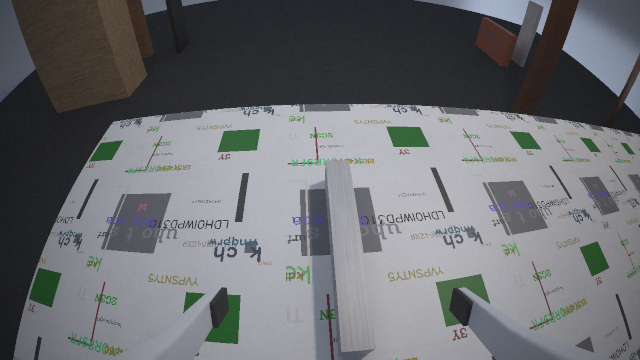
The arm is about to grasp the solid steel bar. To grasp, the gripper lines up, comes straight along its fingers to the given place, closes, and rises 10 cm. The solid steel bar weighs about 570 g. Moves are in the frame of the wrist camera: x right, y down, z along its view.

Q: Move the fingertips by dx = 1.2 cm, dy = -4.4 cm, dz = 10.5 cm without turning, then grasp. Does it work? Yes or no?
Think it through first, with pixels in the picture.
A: Open fingertips: [287, 182] and [406, 185]
Their height above the table: 3.6 cm
Way in: clear.
Between the pads: nothing. They close 1.2 cm to the side of it.
Answer: No

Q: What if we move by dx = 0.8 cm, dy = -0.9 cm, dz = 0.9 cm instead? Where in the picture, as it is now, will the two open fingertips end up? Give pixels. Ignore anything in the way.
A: [251, 271] and [460, 269]

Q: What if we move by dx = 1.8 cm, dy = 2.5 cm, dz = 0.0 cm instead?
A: [275, 353] and [476, 341]

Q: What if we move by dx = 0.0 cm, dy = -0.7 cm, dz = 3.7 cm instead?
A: [249, 257] and [422, 259]

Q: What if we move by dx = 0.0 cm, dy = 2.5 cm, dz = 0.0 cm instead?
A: [234, 350] and [442, 348]

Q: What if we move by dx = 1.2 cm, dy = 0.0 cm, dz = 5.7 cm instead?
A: [278, 260] and [427, 260]

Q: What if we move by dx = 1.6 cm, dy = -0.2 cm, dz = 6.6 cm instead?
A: [287, 254] and [428, 253]
